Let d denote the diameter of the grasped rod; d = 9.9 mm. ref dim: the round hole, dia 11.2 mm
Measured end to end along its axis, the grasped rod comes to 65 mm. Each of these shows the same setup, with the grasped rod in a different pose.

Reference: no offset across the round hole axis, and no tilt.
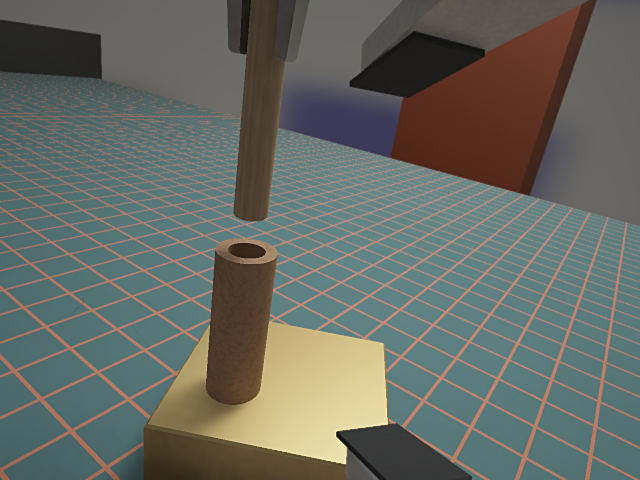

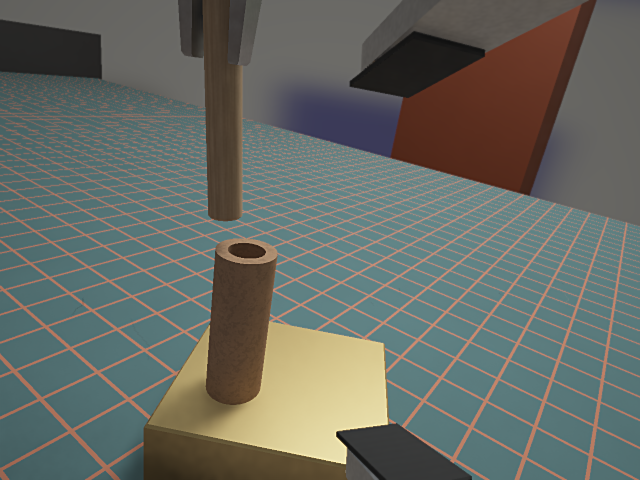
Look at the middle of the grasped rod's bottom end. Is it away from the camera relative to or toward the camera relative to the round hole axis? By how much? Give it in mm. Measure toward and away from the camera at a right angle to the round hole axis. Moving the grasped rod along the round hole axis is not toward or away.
4.2 mm away
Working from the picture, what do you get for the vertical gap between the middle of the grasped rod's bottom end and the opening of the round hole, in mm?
8.4

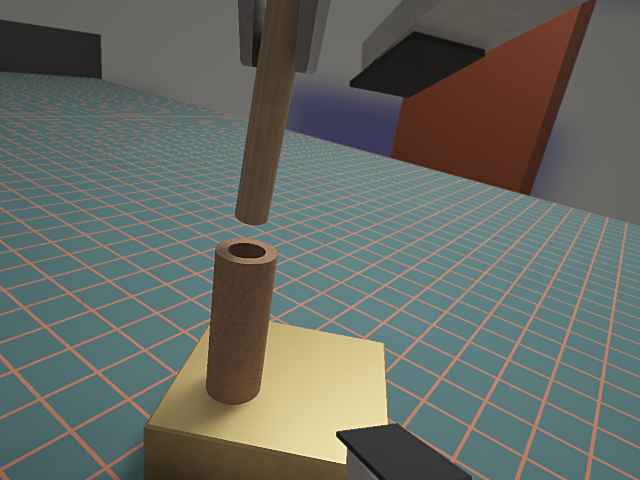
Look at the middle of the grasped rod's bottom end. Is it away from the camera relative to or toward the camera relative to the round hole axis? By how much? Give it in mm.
3.4 mm away
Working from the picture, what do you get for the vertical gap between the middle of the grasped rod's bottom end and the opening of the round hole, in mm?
8.9

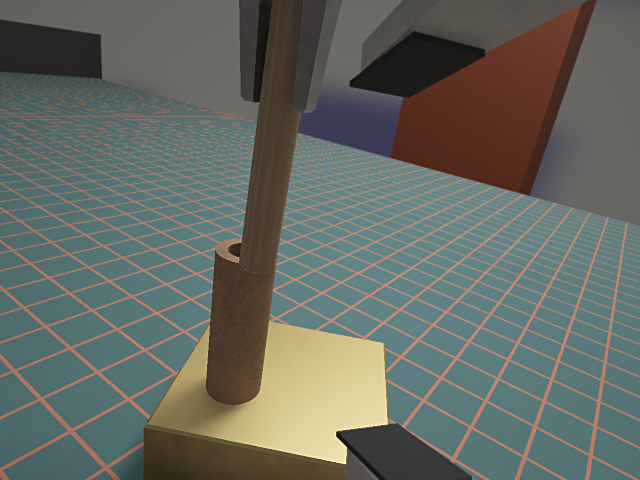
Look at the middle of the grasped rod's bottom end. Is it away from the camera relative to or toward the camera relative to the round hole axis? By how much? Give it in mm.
12.3 mm toward
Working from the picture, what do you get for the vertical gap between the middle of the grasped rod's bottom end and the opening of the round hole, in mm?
1.1

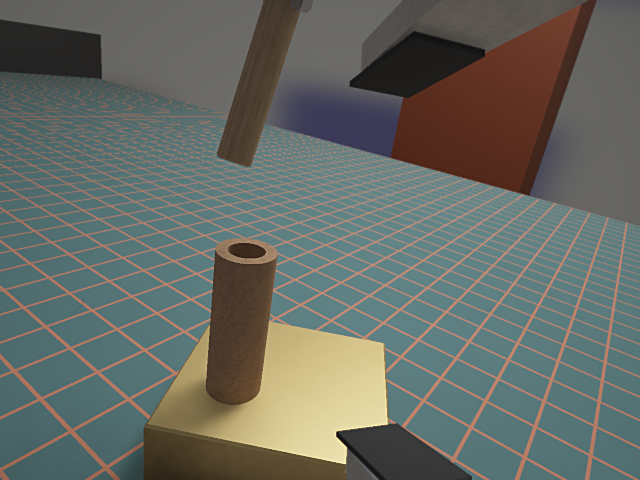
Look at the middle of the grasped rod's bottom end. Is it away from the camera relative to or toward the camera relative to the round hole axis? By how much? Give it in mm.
2.3 mm away
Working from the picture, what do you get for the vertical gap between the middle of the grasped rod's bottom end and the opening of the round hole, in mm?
25.4

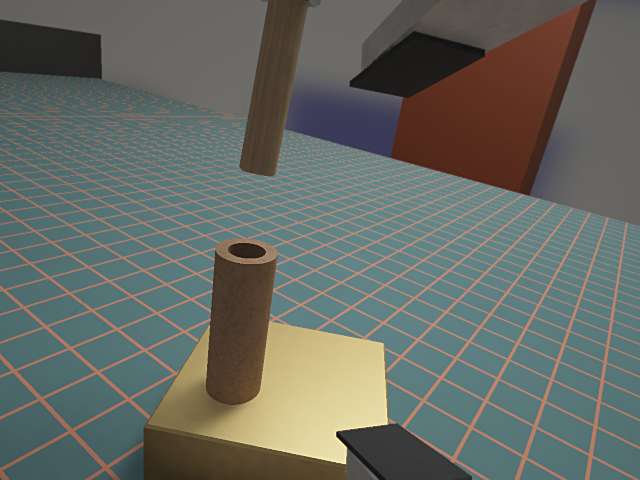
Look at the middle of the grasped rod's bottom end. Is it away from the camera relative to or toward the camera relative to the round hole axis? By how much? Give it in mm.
3.2 mm toward
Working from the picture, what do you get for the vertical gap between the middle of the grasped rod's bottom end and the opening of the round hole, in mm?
24.6
